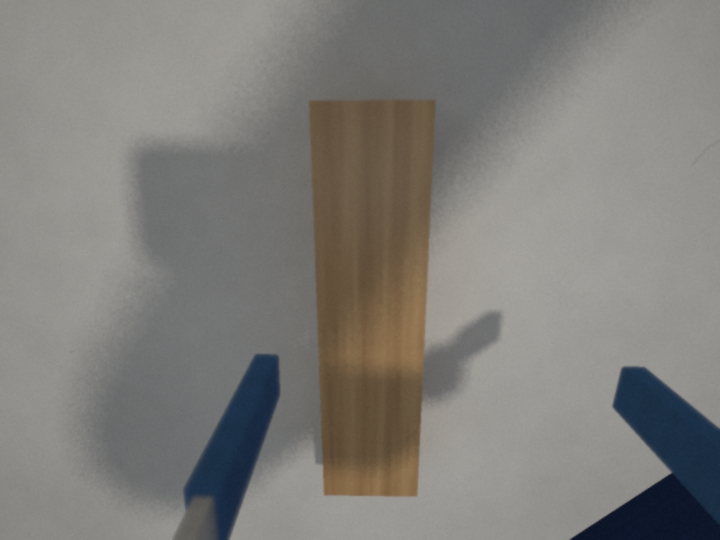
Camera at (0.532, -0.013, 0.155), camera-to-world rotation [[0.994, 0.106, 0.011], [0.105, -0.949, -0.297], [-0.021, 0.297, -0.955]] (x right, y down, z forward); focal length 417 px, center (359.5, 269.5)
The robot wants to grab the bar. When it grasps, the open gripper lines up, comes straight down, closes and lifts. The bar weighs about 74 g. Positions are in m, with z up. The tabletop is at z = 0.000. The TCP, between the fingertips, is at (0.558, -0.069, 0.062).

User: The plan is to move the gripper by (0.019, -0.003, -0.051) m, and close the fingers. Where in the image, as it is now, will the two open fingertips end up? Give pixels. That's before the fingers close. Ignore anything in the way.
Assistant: (358, 315) and (587, 322)

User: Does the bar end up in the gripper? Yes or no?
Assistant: No

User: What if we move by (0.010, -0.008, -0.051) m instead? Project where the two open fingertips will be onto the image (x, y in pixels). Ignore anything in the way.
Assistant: (332, 322) and (558, 329)

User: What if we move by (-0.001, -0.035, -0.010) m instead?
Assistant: (279, 459) and (561, 469)

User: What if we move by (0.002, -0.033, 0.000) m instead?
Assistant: (281, 480) and (588, 492)

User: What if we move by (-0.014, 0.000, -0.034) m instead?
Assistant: (259, 315) and (516, 324)

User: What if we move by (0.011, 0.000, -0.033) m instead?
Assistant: (333, 325) and (592, 333)
